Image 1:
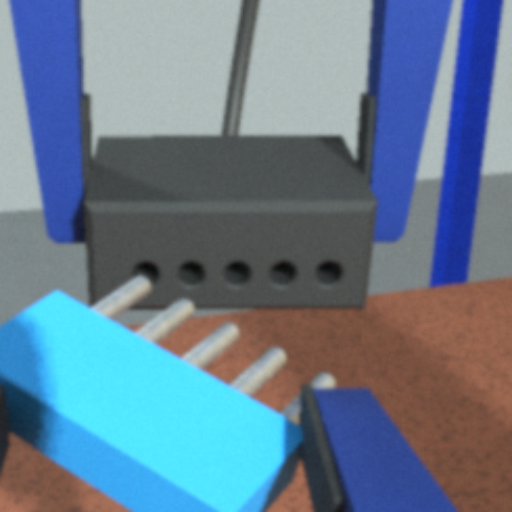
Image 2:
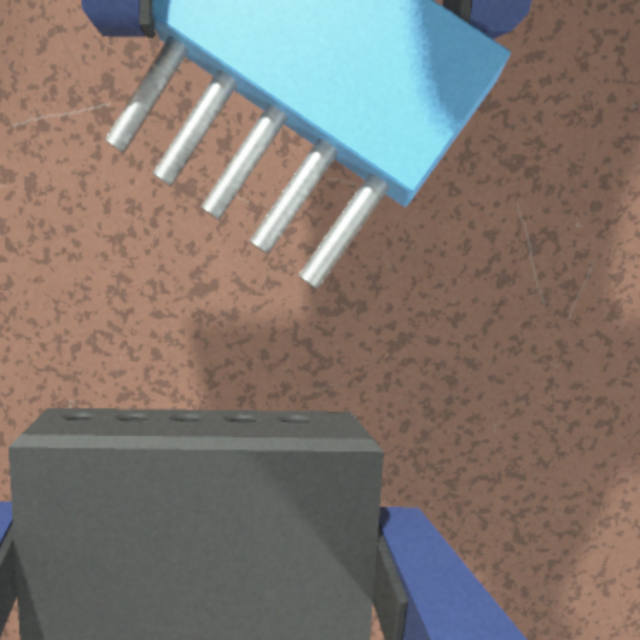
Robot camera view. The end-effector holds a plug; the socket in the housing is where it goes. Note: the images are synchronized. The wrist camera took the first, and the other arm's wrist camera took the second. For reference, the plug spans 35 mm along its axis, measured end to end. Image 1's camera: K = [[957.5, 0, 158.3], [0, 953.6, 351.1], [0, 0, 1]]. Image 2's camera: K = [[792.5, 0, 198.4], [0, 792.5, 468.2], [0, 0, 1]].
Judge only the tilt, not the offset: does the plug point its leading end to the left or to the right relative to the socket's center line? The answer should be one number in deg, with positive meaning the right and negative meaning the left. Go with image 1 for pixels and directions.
34

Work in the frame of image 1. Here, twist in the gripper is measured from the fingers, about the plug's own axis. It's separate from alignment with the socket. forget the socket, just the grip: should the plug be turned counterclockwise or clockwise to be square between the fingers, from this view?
counterclockwise

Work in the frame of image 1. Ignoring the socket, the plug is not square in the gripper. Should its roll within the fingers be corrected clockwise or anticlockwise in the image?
Anticlockwise

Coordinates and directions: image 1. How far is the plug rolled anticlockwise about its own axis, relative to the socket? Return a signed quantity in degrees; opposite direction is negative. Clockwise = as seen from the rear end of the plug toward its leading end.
-12

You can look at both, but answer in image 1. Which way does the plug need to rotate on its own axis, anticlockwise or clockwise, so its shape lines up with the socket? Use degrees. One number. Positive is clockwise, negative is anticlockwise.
-12

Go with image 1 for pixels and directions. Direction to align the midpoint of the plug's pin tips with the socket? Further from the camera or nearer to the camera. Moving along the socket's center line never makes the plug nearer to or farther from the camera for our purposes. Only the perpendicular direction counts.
Further

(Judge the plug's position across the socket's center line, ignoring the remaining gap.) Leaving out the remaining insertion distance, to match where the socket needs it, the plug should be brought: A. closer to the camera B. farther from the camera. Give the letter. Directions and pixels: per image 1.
B

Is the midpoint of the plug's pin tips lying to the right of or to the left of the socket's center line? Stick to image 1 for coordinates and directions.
Left

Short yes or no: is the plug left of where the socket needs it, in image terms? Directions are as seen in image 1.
Yes

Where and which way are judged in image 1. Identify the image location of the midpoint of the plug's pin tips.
[230, 331]

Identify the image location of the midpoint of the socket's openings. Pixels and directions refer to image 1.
[237, 274]

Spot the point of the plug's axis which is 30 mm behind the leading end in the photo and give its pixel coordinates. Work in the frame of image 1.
[107, 435]

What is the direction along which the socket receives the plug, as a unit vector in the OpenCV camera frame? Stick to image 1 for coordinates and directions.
[0.01, -0.49, 0.87]

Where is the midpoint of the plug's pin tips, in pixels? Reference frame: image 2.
[209, 213]

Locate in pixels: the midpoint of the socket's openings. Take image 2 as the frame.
[187, 417]

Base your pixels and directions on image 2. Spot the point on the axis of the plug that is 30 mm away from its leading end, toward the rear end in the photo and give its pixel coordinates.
[345, 9]

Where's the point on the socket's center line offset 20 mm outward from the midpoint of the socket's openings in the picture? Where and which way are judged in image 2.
[188, 279]

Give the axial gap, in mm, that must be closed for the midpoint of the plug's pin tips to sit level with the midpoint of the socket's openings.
28.7 mm

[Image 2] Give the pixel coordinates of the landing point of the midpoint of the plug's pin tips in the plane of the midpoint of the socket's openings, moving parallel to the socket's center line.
[207, 424]

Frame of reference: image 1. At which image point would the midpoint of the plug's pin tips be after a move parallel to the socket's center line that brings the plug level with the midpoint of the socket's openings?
[220, 254]

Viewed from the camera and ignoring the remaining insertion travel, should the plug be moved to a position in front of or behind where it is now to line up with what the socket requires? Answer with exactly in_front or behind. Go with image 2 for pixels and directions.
behind

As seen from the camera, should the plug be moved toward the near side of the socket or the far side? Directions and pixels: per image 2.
far
